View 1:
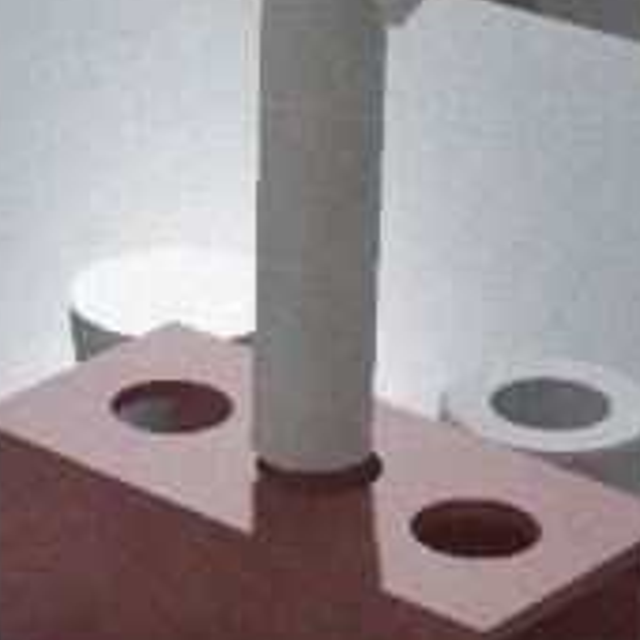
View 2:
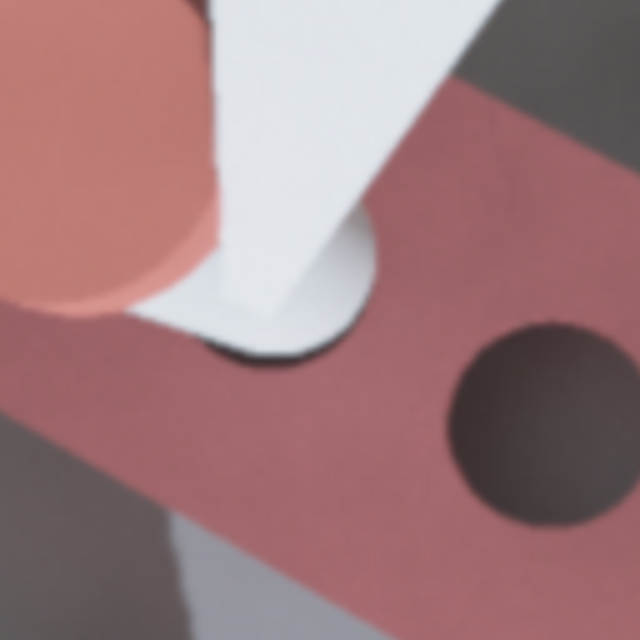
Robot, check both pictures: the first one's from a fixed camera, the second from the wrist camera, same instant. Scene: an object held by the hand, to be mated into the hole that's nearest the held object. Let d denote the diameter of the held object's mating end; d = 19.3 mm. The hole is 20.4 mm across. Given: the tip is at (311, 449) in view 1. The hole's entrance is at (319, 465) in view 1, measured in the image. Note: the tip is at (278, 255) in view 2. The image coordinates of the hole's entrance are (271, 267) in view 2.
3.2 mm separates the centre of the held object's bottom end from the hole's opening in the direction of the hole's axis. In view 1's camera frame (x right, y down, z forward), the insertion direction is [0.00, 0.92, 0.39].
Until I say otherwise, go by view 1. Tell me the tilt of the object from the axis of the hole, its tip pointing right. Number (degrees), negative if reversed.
0.0
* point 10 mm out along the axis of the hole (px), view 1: (321, 409)
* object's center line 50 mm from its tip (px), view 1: (320, 159)
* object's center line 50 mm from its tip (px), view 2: (186, 202)
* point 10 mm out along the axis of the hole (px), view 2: (255, 259)
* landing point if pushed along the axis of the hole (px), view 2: (282, 258)
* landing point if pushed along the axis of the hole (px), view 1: (311, 467)

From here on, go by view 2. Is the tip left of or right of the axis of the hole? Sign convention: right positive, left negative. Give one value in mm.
1.2

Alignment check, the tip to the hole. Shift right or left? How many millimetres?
left, 1.2 mm
